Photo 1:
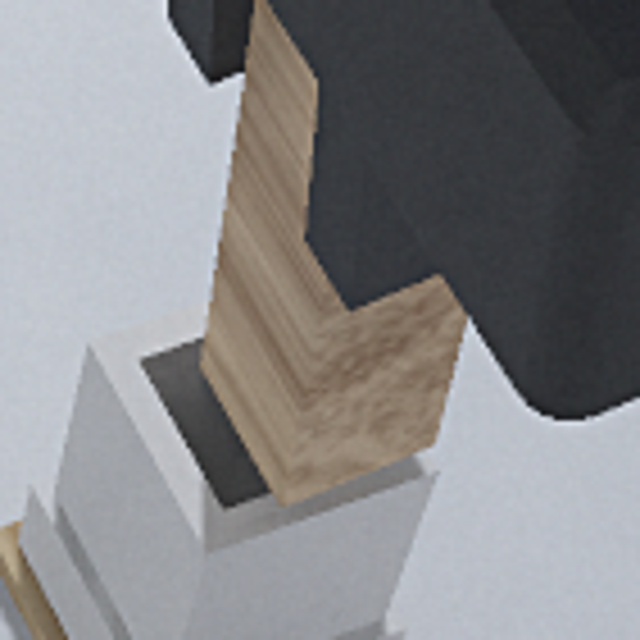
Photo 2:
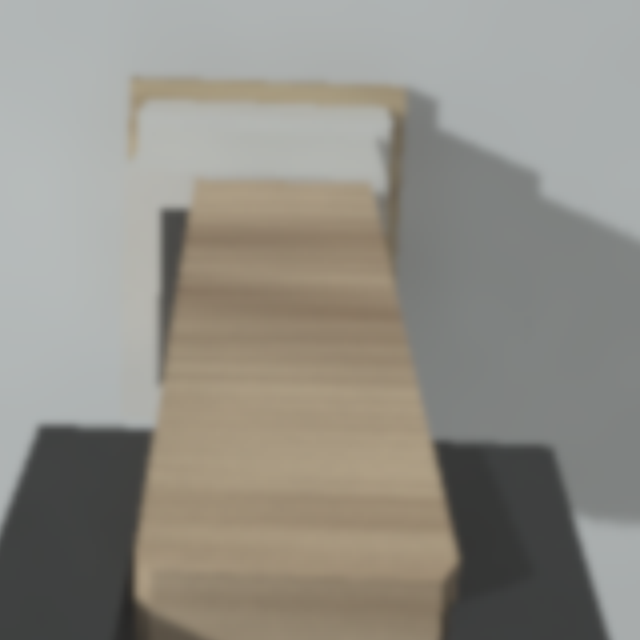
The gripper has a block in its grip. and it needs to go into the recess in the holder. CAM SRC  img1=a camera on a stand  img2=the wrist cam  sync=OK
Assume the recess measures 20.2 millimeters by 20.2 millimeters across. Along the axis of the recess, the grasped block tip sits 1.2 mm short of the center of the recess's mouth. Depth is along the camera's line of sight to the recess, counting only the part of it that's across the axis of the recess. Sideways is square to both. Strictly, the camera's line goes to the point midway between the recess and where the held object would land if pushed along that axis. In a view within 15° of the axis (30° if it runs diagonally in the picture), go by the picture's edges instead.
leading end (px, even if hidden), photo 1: (316, 409)
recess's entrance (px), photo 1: (261, 405)
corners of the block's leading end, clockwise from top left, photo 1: (210, 373), (347, 318), (423, 445), (284, 502)
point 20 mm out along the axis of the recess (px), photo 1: (290, 308)
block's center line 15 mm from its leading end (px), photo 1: (329, 344)
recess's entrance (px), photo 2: (250, 301)
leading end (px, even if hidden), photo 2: (279, 262)
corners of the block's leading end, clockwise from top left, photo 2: (203, 184), (361, 188), (353, 337), (200, 332)
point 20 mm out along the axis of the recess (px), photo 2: (242, 348)
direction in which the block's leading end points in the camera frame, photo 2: [0.06, -0.33, 0.94]
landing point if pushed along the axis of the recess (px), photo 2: (279, 259)
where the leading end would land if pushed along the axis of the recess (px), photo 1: (314, 414)

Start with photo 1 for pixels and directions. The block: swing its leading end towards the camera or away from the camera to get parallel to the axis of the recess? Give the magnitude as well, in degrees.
5 degrees towards

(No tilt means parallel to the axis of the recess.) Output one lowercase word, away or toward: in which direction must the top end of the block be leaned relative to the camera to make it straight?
away

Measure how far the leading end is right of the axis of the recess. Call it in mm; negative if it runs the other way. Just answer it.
6

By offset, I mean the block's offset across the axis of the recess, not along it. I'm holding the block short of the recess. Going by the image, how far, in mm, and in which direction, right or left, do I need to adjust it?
6 mm, left

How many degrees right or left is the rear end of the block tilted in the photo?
3° left.

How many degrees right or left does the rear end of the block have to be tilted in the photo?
3° right.

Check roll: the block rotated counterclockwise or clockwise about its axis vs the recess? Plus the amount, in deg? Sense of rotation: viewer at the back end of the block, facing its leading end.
0 degrees

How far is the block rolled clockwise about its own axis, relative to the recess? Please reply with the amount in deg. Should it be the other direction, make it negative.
0

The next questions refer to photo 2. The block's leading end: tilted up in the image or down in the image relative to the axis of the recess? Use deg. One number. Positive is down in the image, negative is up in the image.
-5

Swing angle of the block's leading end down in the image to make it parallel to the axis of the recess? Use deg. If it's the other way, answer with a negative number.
5
